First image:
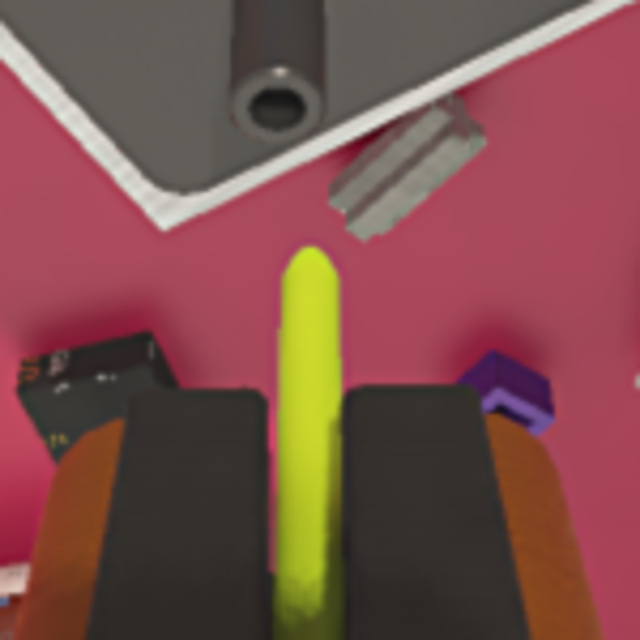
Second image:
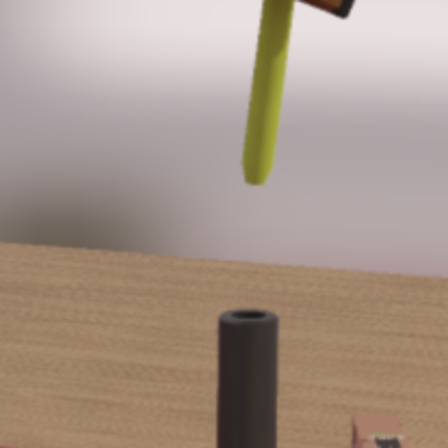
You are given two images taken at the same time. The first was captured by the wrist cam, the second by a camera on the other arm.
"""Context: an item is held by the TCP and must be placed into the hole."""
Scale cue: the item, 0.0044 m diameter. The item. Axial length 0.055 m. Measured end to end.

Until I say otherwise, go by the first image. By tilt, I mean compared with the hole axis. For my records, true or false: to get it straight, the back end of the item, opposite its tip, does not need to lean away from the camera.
False

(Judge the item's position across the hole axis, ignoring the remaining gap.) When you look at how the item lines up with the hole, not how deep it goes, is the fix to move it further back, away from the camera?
Yes

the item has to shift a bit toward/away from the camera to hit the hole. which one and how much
away, 1 mm

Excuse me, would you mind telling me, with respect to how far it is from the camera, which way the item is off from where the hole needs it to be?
Too near the camera

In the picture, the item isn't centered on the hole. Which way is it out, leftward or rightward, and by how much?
Rightward, 3 mm

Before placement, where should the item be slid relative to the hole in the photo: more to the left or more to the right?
It should be slid more to the left.

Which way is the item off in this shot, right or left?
It's off to the right.
